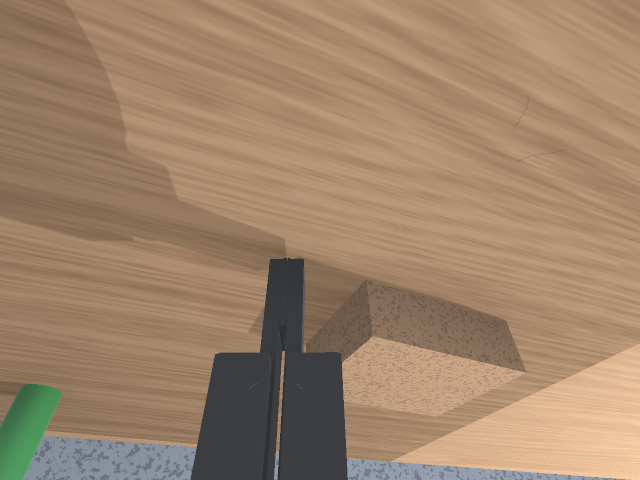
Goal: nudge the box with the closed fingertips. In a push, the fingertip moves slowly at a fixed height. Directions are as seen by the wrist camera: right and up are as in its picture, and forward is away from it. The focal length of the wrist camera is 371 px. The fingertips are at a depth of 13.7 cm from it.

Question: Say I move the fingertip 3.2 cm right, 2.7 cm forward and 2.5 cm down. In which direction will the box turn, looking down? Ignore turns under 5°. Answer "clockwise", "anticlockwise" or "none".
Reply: none

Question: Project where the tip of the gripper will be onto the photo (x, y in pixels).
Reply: (365, 323)

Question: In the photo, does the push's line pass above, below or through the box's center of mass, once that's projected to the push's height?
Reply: Through it
